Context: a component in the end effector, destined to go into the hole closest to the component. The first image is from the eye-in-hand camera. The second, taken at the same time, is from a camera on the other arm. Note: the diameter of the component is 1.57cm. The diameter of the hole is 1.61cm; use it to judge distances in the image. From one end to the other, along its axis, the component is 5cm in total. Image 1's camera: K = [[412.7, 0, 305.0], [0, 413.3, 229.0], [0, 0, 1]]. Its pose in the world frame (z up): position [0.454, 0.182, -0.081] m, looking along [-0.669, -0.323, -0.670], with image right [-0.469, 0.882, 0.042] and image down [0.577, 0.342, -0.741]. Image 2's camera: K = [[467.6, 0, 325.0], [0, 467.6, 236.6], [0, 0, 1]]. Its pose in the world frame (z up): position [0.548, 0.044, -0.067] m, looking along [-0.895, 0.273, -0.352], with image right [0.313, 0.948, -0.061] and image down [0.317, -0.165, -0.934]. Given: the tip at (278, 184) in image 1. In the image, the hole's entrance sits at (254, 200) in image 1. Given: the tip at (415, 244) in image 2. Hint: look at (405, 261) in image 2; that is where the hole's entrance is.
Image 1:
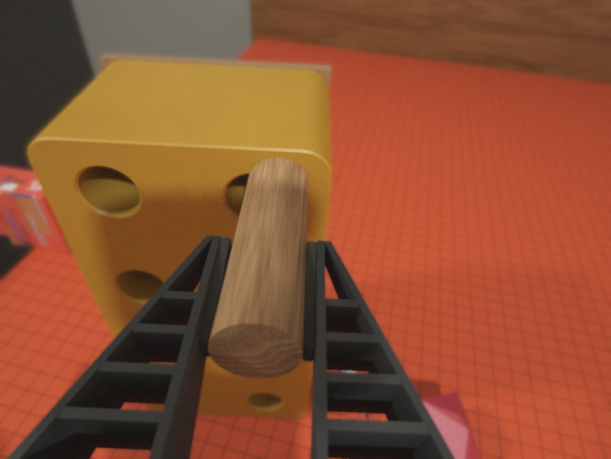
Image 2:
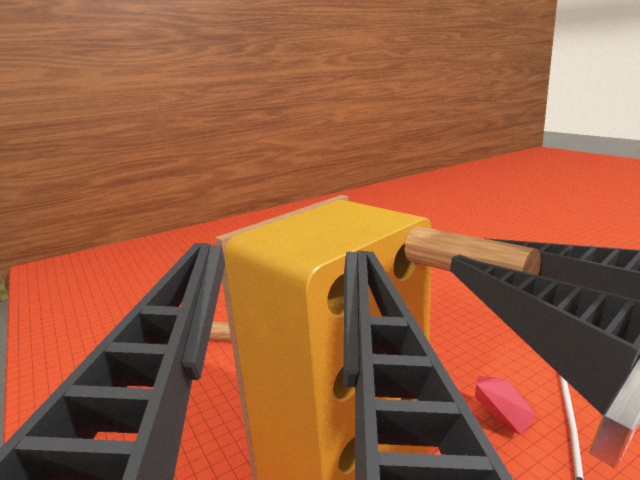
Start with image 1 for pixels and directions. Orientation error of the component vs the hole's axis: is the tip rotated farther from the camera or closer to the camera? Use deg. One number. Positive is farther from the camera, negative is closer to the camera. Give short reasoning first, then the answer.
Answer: Tip at (278, 184)
50 mm back along its center line: (255, 351)
If it were straight, that would be at (256, 357)
The difference has a component of 6.2 px closer to the camera
At about 3.2 px/mm, that's 6.2 / 3.2 = 1.9 mm
Its rear end leans asin(1.9 / 50) = 2° that way, so its tip points farther from the camera
So: 2
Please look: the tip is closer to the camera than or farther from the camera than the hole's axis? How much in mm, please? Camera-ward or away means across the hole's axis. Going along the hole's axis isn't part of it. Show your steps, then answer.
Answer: Image 1: tip at (278, 184), hole at (254, 200)
Image 2: tip at (415, 244), hole at (405, 261)
Let g be the gap along the axis, d the offset away from image 1's camera, and s the offset to the right in image 1
s ≈ 5.5 mm
In image 1 it looks -5.3 mm out along the axis: 0.63 g + 0.78 d - 0.03 s = -5.3
In image 2 it looks -8.5 mm across the axis (down is positive): 0.94 d - 0.35 s = -8.5
Solving: g = 0.5 mm, d = -7.0 mm
So: 7.0 mm closer
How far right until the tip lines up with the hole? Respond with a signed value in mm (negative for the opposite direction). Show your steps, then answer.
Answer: Tip at (278, 184), hole at (254, 200)
Gap along the axis ≈ 0.5 mm
Pushed straight in, it lands at (278, 183)
Its miss has a component of 20.9 px right
Scale that way ≈ 3.79 px/mm
Offset = 20.9 / 3.79 = 5.5 mm
So: -5.5
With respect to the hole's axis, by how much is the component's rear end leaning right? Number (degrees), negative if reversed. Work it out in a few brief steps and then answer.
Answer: Tip at (278, 184)
50 mm back along its center line: (255, 351)
If it were straight, that would be at (256, 357)
The difference has a component of 2.2 px left
At about 5.97 px/mm, that's 2.2 / 5.97 = 0.4 mm
Its rear end leans asin(0.4 / 50) = 0° that way
So: 0
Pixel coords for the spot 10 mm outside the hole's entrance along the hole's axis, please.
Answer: (250, 224)
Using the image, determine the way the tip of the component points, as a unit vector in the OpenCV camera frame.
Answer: [0.03, -0.64, 0.77]
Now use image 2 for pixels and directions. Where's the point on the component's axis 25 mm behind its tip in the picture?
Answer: (467, 255)
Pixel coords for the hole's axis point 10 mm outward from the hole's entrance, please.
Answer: (425, 267)
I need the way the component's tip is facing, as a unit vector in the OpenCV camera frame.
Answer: [-0.70, -0.17, 0.69]
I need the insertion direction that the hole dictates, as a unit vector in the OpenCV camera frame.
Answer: [-0.70, -0.21, 0.68]
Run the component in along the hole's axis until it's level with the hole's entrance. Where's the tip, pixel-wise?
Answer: (414, 243)
